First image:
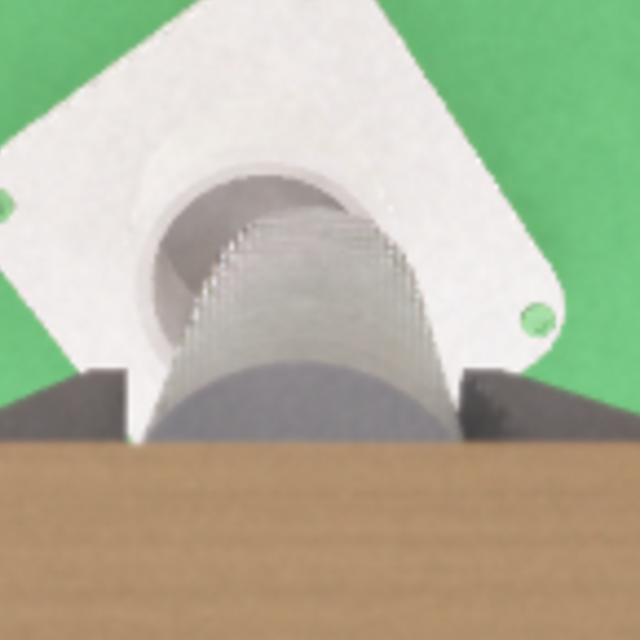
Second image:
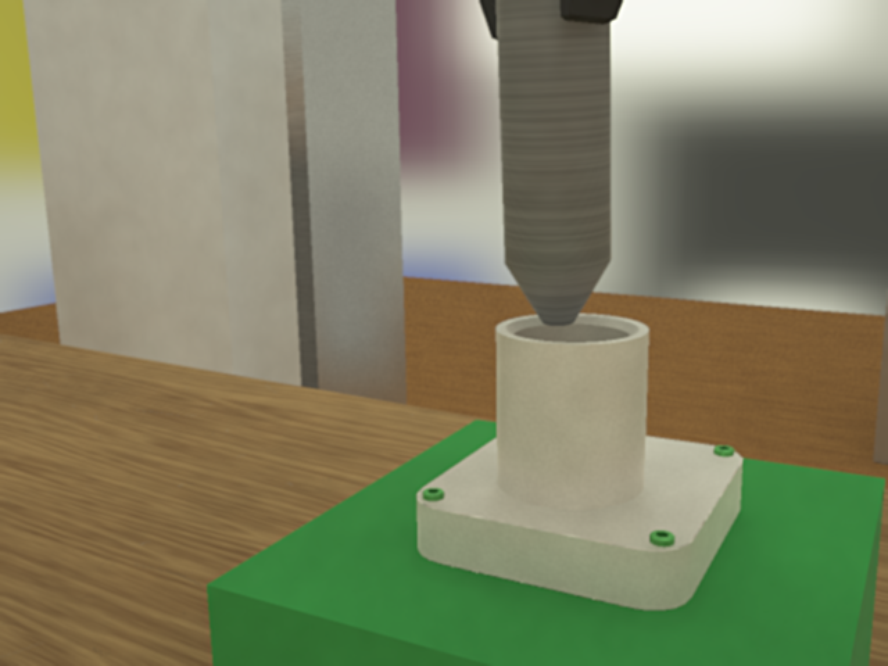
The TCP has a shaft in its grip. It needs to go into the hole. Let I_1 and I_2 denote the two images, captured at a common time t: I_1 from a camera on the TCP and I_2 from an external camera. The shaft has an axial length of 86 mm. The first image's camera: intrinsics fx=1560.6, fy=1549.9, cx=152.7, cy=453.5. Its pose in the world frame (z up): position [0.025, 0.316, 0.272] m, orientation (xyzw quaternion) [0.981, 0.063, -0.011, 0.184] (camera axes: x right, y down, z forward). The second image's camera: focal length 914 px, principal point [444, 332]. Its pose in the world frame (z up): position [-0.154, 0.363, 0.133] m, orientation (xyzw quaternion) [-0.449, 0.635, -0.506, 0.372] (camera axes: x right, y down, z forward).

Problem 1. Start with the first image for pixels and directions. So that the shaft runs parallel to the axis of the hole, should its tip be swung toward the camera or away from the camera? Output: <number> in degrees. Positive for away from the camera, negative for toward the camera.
-4
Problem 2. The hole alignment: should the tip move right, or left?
left
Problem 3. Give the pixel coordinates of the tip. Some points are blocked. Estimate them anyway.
[311, 291]
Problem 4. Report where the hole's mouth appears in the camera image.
[263, 290]
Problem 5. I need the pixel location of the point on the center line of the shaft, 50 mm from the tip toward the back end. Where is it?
[306, 399]
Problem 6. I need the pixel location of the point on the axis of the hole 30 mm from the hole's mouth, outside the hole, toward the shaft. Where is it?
[269, 365]
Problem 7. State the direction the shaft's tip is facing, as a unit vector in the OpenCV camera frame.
[0.11, -0.29, 0.95]
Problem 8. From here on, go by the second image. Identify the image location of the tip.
[558, 321]
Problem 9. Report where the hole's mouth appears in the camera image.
[571, 327]
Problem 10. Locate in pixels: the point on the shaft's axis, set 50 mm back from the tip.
[554, 107]
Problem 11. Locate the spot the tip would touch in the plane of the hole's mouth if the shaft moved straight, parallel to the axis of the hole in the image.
[558, 323]
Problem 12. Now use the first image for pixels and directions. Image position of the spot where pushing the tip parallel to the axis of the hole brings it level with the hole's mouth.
[311, 290]
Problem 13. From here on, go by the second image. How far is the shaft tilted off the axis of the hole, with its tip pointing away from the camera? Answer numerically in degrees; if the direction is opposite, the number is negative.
5
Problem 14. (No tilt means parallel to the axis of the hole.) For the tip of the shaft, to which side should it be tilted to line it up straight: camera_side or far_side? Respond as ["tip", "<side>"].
["tip", "camera_side"]
